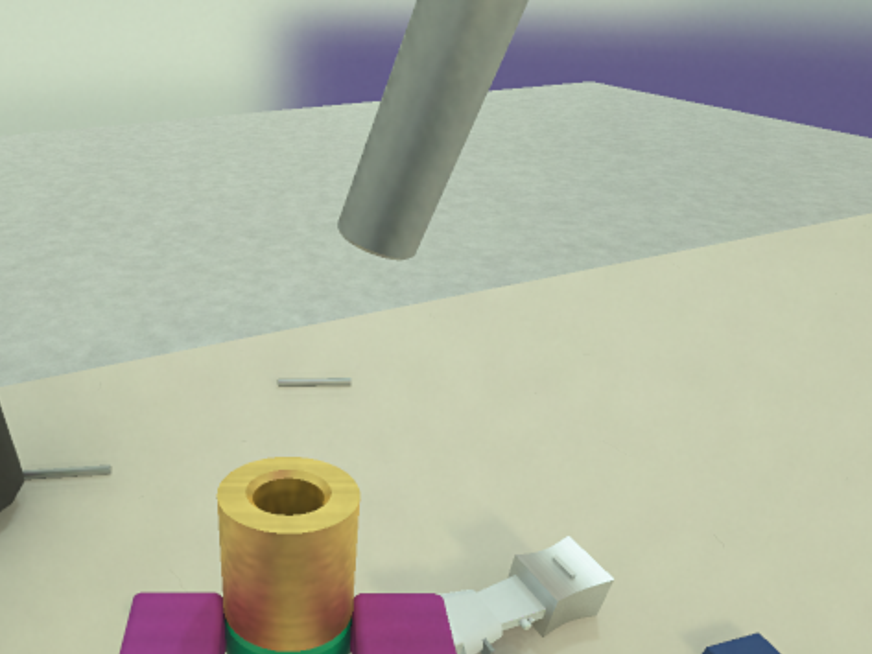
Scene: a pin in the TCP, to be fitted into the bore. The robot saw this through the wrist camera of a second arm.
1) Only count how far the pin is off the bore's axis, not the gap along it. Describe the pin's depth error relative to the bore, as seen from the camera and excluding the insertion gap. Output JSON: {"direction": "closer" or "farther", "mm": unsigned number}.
{"direction": "closer", "mm": 3.1}
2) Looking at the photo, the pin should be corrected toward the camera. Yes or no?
No
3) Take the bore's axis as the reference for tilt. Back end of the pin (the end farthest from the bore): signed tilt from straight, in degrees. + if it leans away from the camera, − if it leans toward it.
-9°
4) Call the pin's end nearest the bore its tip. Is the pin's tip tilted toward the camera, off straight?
No.
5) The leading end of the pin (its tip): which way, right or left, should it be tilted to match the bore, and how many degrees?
Right, 18°
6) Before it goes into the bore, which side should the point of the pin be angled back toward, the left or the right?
It should be angled back toward the right.
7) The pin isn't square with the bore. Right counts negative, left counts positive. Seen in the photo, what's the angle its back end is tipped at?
-18°
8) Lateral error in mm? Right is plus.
6.2 mm
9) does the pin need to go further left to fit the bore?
yes
